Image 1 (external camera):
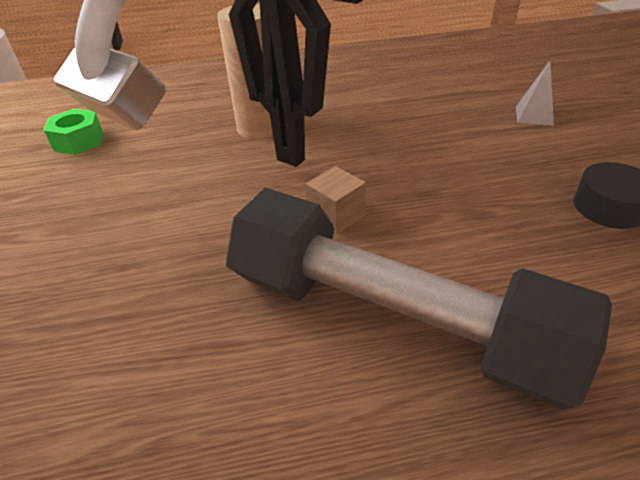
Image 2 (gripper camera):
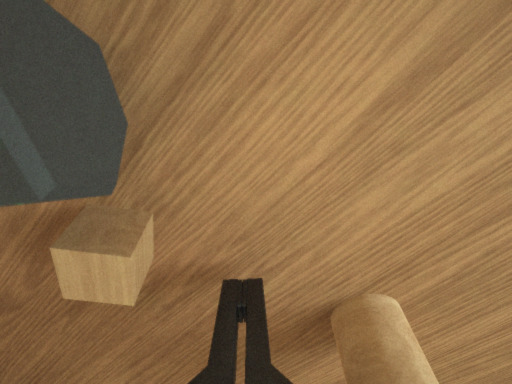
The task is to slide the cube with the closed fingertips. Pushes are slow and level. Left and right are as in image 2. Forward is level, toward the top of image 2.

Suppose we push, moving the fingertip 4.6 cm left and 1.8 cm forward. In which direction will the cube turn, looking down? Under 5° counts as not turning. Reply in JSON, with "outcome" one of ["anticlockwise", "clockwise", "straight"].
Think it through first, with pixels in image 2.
The push goes from [243, 287] to [135, 260].
In image 2, it goes mostly left.
The center of mass is at [110, 253].
The push's line passes through the center of mass.
Pushing left, through the center of mass, slides it with almost no turn.
Answer: {"outcome": "straight"}
